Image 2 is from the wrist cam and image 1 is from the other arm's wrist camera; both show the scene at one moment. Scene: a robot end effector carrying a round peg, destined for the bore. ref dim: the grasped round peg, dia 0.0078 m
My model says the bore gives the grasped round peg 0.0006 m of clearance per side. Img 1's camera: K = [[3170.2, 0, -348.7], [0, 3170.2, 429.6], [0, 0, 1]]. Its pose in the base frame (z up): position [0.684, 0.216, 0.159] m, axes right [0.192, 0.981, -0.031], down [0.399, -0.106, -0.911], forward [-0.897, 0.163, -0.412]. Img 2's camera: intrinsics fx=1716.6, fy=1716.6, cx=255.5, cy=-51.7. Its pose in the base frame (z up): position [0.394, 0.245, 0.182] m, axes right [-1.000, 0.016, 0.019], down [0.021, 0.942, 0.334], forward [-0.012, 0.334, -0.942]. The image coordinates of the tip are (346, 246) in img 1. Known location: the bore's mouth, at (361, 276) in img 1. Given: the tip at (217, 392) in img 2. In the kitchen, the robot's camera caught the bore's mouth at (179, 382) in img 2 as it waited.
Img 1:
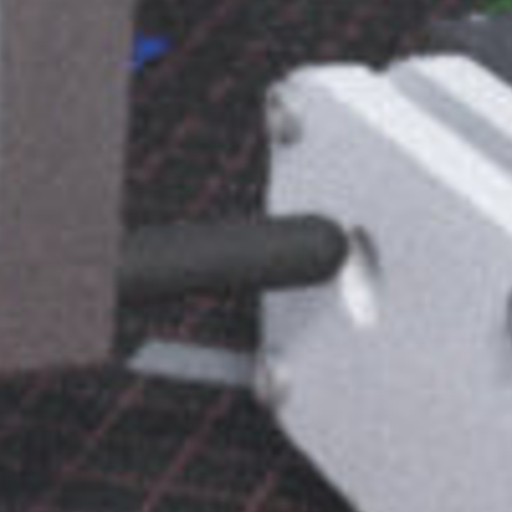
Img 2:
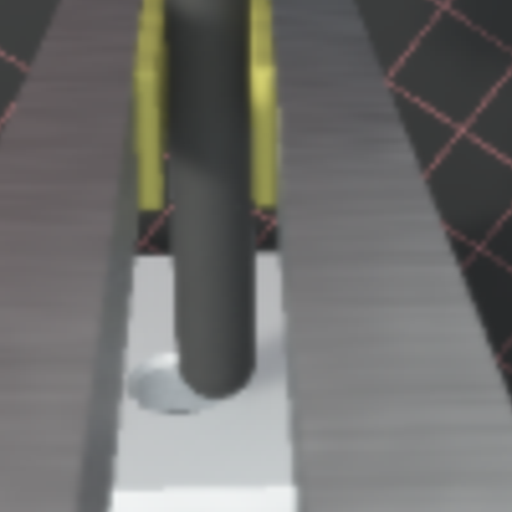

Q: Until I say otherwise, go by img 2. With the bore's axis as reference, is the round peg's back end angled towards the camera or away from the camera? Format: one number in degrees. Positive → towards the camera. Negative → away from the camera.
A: 0.0

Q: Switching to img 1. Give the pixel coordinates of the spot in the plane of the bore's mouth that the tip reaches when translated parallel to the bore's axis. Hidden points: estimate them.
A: (348, 245)

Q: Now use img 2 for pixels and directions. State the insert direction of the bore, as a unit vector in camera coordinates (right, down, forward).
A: [0.02, 0.94, 0.33]

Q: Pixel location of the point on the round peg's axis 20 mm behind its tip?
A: (212, 208)

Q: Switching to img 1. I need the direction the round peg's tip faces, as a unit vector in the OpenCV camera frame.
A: [0.98, -0.11, 0.16]

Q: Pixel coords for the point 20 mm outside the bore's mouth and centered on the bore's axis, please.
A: (175, 296)

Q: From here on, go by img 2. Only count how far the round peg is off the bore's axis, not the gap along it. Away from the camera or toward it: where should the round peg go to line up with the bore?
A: Away from it

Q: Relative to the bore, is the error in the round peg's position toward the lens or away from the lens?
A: Toward the lens

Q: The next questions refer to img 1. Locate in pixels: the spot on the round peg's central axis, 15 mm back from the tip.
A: (208, 260)

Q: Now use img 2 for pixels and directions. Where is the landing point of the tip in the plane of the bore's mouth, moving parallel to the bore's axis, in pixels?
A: (217, 393)

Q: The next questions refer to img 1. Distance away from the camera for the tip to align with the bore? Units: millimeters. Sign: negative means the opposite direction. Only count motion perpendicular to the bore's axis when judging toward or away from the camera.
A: -3

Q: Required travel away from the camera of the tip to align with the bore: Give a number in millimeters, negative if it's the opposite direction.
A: -3
